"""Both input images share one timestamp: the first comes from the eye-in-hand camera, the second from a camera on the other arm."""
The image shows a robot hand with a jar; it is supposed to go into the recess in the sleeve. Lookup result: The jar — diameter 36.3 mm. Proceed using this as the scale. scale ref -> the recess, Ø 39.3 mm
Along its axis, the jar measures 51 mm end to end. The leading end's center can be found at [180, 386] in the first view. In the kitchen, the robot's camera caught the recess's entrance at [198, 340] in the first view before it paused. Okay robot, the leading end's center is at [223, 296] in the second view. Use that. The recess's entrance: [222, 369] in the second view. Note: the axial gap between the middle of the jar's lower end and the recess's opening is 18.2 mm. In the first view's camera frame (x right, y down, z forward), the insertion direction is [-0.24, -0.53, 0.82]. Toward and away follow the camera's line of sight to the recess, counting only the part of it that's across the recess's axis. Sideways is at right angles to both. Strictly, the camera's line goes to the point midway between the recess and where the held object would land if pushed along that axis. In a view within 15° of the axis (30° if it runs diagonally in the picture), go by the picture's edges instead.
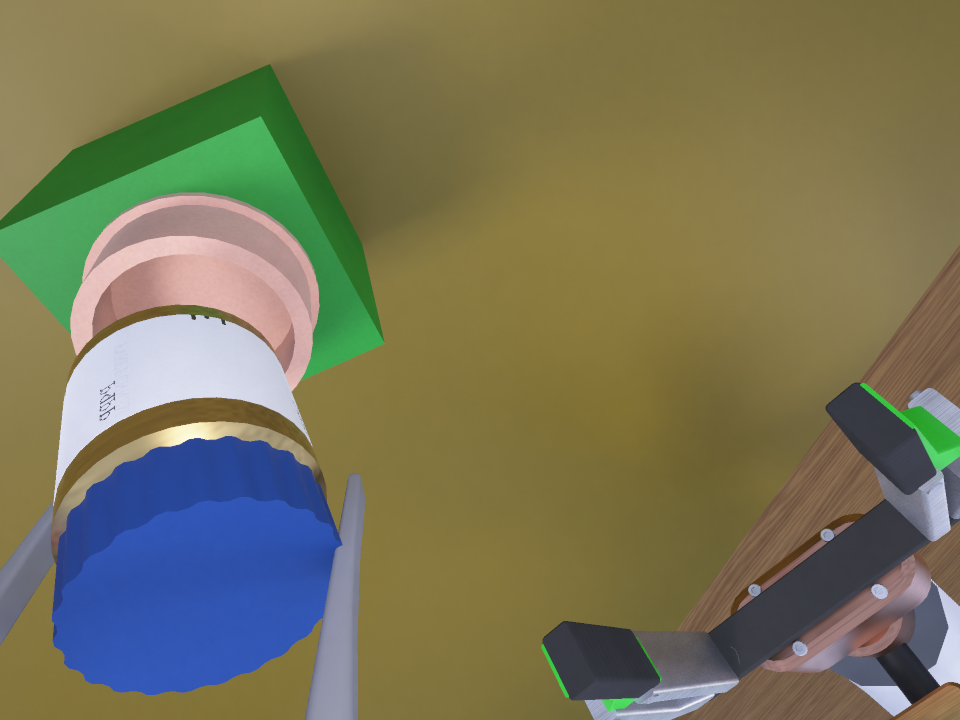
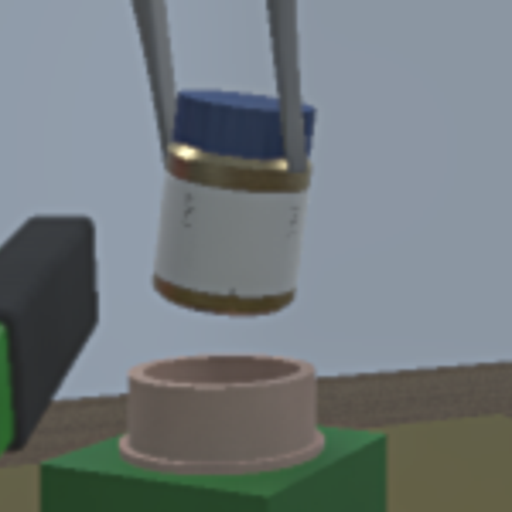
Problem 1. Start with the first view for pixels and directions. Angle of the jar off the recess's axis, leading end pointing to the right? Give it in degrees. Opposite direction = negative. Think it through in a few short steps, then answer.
Leading end at [180, 386]
50 mm back along its center line: [212, 597]
If it were straight, that would be at [123, 619]
The difference has a component of 82.6 px to the right
At about 8.62 px/mm, that's 82.6 / 8.62 = 9.6 mm
Its rear end leans asin(9.6 / 50) = 11° that way, so its leading end points to the left
So: -11
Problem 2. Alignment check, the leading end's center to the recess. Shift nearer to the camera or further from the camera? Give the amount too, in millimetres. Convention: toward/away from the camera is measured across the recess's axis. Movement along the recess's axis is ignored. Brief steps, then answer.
The first view: leading end at [180, 386], recess at [198, 340]
The second view: leading end at [223, 296], recess at [222, 369]
Let g be the gap along the axis, d the offset away from the first view's camera, and s the offset to the right in the first view
s ≈ -1.1 mm
In the first view it looks 9.2 mm out along the axis: 0.53 g + 0.85 d + 0.01 s = 9.2
In the second view it looks 18.1 mm out along the axis: 0.98 g - 0.05 d - 0.17 s = 18.1
Solving: g = 18.3 mm, d = -0.5 mm
So: 0.5 mm further
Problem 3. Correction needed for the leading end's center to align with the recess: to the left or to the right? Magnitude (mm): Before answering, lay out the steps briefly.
Leading end at [180, 386], recess at [198, 340]
Gap along the axis ≈ 18.2 mm
Pushed straight in, it lands at [193, 337]
Its miss has a component of 5.5 px to the left
Scale that way ≈ 5.17 px/mm
Offset = 5.5 / 5.17 = 1.1 mm
So: 1.1 mm right
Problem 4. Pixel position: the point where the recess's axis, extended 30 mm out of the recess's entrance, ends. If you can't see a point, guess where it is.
[177, 429]
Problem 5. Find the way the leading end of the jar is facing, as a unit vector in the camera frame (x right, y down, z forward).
[-0.43, -0.50, 0.75]
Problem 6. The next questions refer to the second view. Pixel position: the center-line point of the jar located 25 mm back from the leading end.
[235, 201]
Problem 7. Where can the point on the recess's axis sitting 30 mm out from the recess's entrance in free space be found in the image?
[222, 250]
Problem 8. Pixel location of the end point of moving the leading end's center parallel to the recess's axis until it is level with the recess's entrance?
[223, 368]
